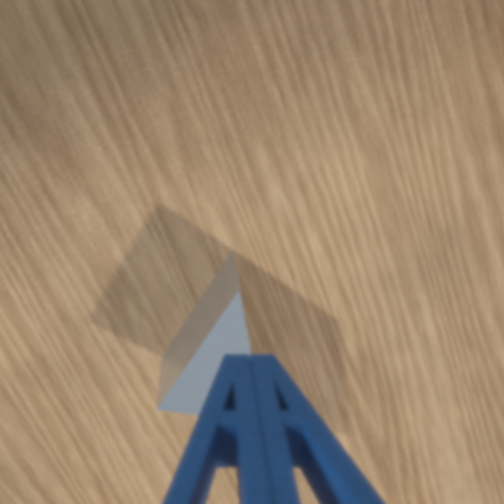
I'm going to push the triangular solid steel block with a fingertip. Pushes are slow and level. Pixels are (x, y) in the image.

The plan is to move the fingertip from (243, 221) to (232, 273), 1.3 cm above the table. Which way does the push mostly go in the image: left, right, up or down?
down

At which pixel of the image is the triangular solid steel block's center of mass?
(217, 351)

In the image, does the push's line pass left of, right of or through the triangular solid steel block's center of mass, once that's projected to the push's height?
Through it

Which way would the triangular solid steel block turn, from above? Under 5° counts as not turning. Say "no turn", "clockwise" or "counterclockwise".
no turn
